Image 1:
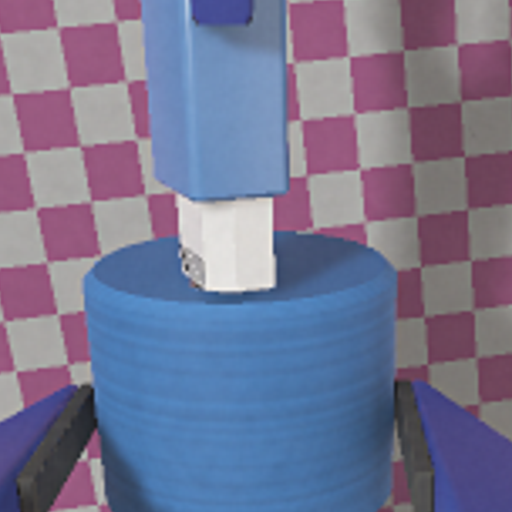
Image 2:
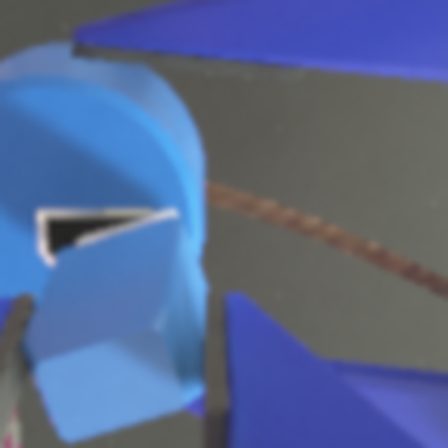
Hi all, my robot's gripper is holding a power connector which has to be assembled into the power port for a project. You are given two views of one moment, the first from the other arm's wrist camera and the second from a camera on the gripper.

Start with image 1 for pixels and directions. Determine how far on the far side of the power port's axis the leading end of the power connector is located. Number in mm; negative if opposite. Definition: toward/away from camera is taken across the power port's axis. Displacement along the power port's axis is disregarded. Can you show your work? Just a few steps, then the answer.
Image 1: leading end at (224, 278), power port at (227, 274)
Image 2: leading end at (136, 249), power port at (97, 244)
Let g be the gap along the axis, d the offset away from image 1's camera, and s the offset to the right in image 1
s ≈ -0.4 mm
In image 1 it looks -0.4 mm out along the axis: 0.97 g + 0.26 d = -0.4
In image 2 it looks 5.6 mm across the axis (right is positive): -0.95 d - 0.31 s = 5.6
Solving: g = 1.1 mm, d = -5.8 mm
Answer: -5.8
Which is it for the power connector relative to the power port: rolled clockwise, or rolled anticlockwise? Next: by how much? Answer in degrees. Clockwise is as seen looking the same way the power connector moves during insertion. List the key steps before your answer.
Across its leading end, its midline runs from (193, 281) to (254, 274)
Matched to the power port, that would run from (192, 279) to (256, 277)
So it's rolled about 17° anticlockwise
Answer: Anticlockwise, 17°
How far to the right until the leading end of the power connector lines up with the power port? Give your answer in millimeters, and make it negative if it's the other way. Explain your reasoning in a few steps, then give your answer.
Leading end at (224, 278), power port at (227, 274)
Gap along the axis ≈ 1.1 mm
Pushed straight in, it lands at (224, 286)
Its miss has a component of 3.4 px to the left
Scale that way ≈ 7.63 px/mm
Offset = 3.4 / 7.63 = 0.4 mm
Answer: 0.4
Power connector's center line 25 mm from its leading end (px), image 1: (214, 74)
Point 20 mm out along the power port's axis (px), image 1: (220, 121)
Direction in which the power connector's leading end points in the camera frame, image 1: [0.00, 0.92, 0.40]
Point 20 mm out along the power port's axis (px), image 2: (84, 288)
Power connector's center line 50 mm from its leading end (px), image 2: (110, 385)
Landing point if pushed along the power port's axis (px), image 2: (136, 247)
